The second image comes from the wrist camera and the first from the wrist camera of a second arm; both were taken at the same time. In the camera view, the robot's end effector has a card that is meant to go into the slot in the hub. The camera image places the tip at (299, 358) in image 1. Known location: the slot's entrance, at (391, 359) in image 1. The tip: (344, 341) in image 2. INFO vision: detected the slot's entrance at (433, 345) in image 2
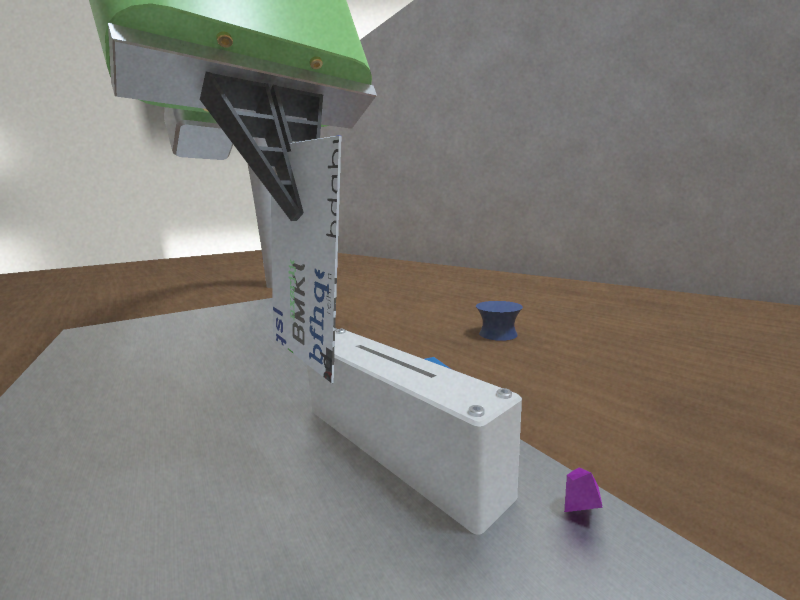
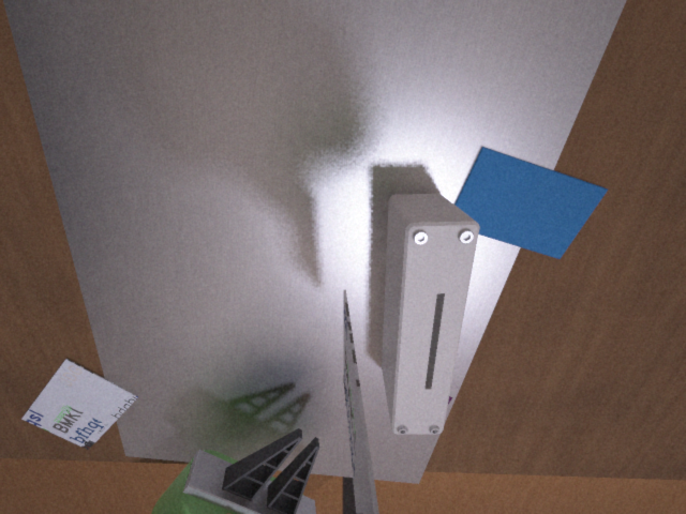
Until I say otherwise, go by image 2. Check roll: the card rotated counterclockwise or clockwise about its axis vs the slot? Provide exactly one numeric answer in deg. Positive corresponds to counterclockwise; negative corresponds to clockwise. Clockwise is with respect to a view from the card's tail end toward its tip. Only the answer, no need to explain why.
-0.9
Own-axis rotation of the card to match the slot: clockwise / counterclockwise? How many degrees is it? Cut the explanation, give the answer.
counterclockwise, 0.9 deg
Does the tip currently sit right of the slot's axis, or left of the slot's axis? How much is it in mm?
left, 37 mm
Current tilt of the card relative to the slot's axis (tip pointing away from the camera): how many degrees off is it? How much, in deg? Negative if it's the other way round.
-6.2
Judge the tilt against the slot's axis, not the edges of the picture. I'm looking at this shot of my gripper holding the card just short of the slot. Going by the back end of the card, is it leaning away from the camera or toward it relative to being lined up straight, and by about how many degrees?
Away from the camera, 6.2°
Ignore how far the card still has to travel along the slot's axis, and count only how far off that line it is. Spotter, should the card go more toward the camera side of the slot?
No
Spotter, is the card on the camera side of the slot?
Yes
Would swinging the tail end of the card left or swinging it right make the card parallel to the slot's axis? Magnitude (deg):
left, 3.0 deg
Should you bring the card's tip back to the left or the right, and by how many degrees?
The right, 3.0°
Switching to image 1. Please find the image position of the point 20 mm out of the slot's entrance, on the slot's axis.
(389, 319)
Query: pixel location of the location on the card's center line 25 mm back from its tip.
(299, 302)
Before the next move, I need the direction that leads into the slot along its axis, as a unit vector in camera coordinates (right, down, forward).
[0.04, 0.97, 0.25]
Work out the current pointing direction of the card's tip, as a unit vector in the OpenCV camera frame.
[-0.08, 0.96, 0.27]
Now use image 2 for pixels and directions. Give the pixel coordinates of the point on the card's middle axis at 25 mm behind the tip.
(351, 396)
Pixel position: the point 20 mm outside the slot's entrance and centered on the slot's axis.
(448, 381)
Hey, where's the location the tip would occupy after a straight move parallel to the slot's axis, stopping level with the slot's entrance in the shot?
(344, 325)
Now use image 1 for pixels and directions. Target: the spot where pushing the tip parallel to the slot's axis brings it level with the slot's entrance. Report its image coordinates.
(302, 379)
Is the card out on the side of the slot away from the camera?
No
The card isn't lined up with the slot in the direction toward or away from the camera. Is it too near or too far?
Too near
